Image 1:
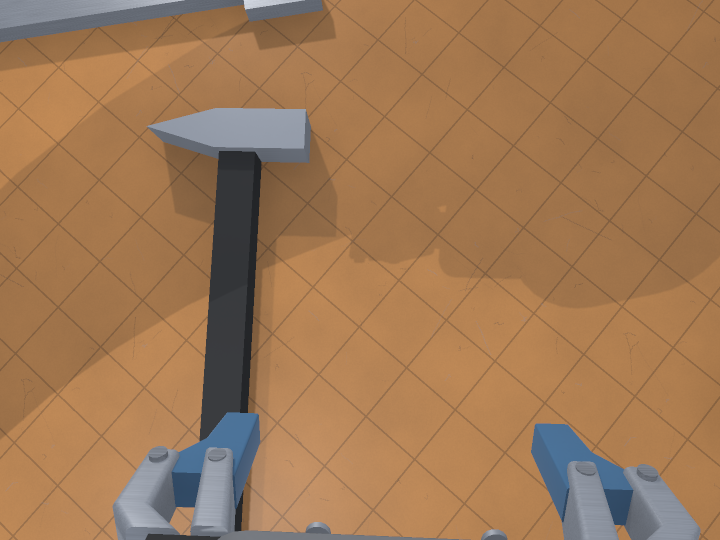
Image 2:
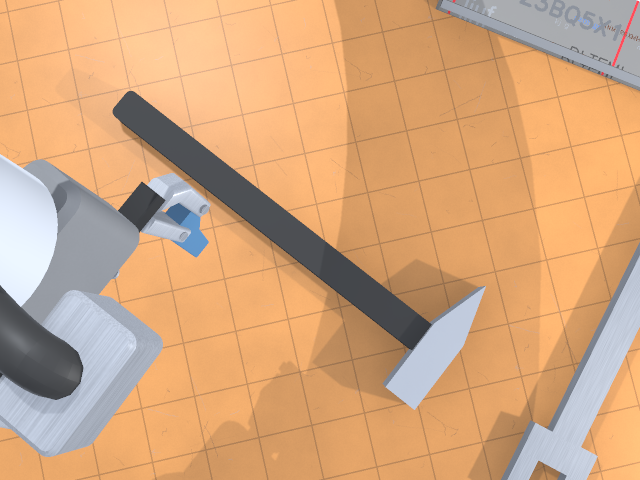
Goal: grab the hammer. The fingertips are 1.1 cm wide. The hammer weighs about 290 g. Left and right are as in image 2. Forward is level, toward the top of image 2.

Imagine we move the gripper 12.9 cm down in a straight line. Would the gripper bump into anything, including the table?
Yes
